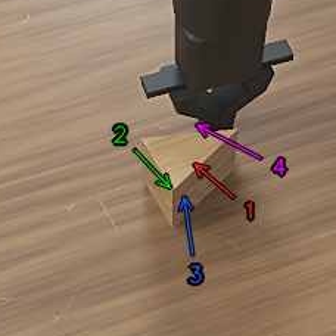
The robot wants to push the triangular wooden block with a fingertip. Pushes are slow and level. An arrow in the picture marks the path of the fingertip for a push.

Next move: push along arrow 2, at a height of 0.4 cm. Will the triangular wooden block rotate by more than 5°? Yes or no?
Yes
